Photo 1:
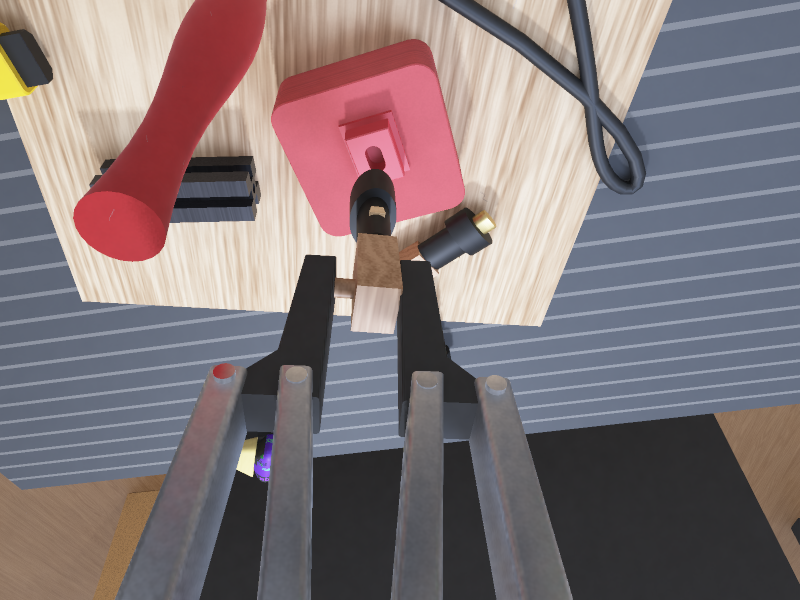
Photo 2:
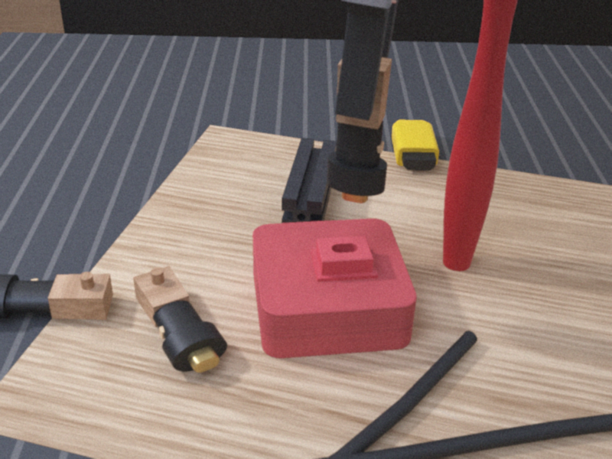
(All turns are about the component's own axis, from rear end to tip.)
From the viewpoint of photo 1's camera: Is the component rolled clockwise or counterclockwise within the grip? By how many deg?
clockwise, 5°
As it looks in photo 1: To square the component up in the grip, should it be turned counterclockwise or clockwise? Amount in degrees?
counterclockwise, 5°
